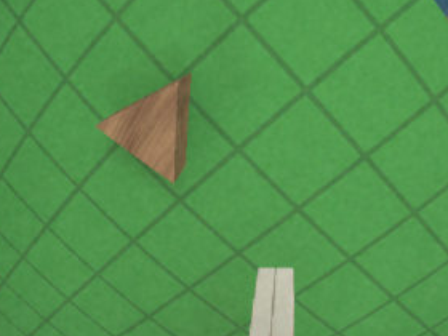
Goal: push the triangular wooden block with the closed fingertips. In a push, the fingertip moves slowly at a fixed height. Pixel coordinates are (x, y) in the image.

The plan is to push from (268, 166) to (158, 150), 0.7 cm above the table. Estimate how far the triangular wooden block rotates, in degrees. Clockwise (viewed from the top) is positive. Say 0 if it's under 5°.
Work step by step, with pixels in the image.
In the image, it goes mostly left.
The center of mass is at (155, 124). Projected to the push's height, it's at (158, 121).
The push's line passes below the center of mass.
Pushing left, below the center of mass, turns it clockwise.
Answer: 37
